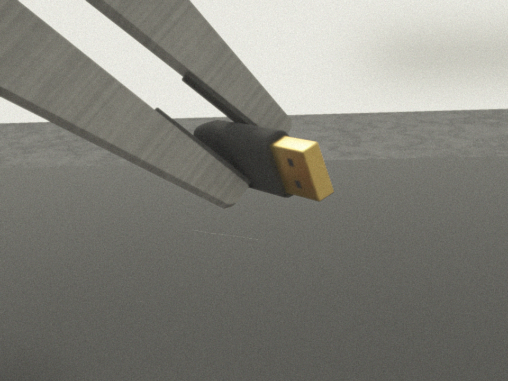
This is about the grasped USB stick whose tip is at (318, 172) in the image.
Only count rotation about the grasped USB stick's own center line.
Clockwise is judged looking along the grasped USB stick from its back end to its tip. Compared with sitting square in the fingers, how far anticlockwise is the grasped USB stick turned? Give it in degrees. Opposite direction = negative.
+18.7

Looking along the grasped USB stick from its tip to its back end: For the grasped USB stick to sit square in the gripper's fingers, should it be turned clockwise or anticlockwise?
anticlockwise
